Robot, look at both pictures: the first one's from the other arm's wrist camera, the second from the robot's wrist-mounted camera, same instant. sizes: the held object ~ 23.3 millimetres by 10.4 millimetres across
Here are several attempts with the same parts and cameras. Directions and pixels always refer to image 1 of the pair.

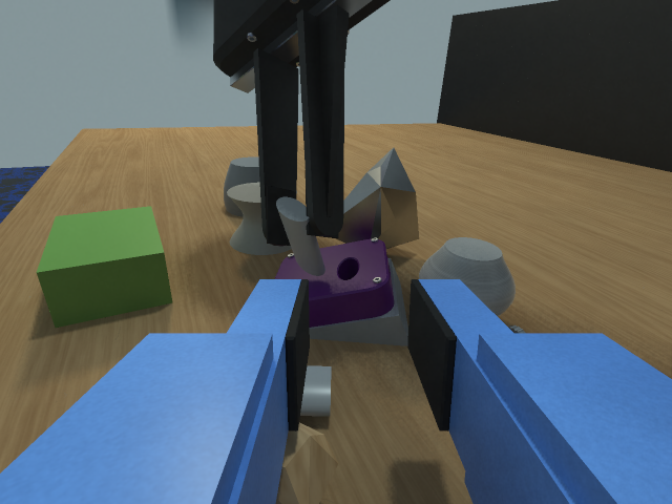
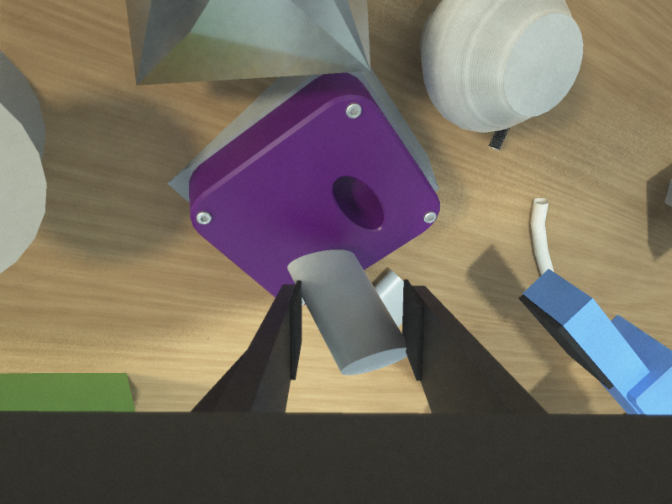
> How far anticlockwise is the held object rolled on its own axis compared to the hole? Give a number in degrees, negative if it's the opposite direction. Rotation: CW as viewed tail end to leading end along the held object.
36.2
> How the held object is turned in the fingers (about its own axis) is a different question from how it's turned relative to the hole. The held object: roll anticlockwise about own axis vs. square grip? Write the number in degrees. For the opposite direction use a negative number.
-25.1
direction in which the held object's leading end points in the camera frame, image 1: [0.18, 0.71, 0.69]

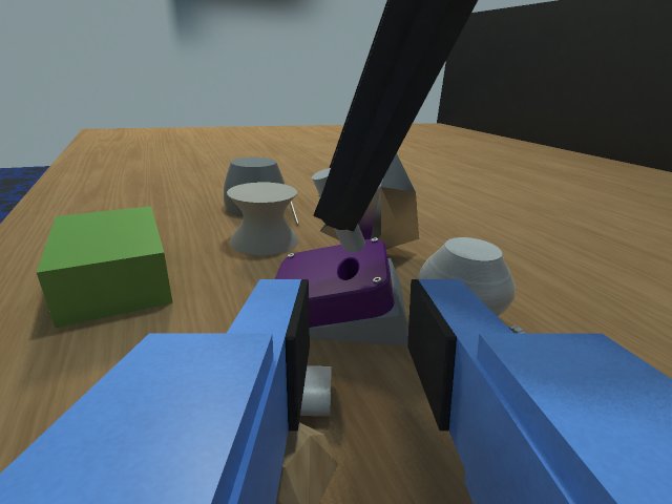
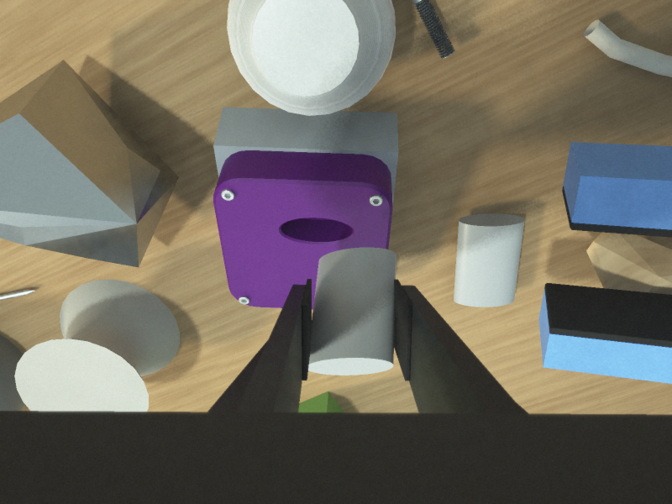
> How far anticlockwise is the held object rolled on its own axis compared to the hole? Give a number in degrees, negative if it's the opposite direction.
16.7
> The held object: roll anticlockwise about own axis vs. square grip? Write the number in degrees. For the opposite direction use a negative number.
17.2
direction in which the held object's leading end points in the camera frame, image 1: [0.39, 0.86, 0.34]

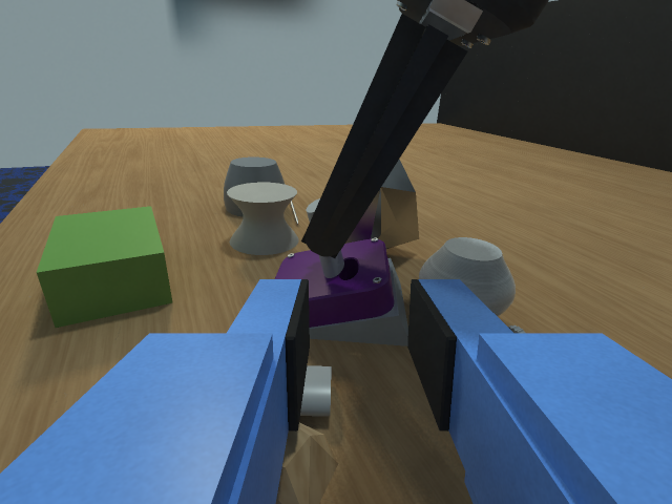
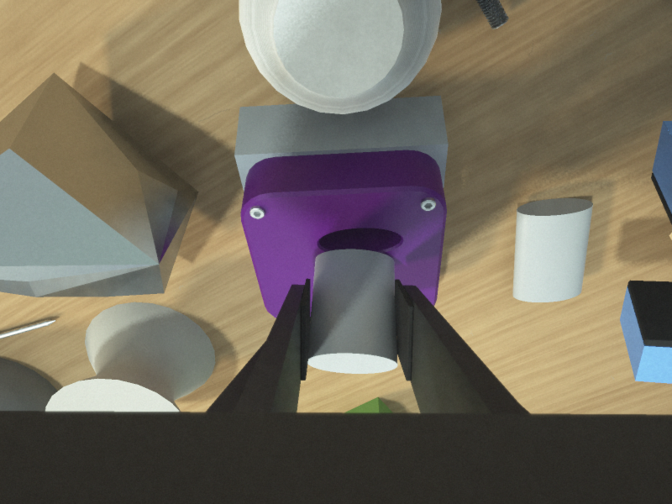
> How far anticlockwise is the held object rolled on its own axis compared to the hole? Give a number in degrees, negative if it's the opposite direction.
-4.5
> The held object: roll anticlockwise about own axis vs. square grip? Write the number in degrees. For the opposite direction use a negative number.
0.0
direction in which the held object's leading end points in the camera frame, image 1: [0.23, 0.90, 0.37]
